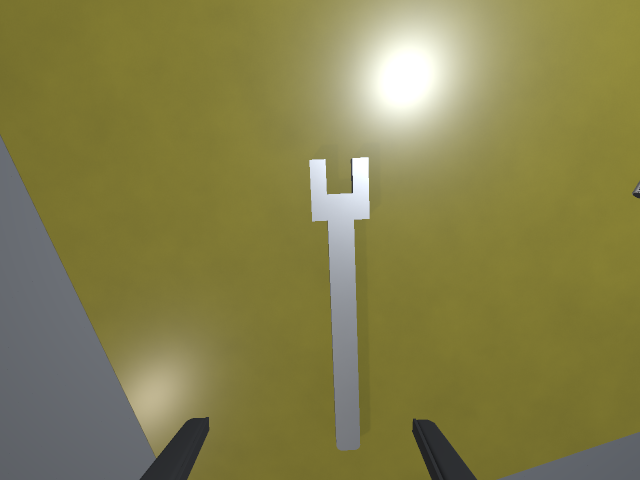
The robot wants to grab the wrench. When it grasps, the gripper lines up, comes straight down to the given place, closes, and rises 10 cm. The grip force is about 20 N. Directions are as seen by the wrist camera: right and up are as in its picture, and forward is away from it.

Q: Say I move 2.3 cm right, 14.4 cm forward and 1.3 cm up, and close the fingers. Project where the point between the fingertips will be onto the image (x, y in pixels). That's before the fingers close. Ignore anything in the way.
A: (347, 301)

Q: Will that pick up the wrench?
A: No.
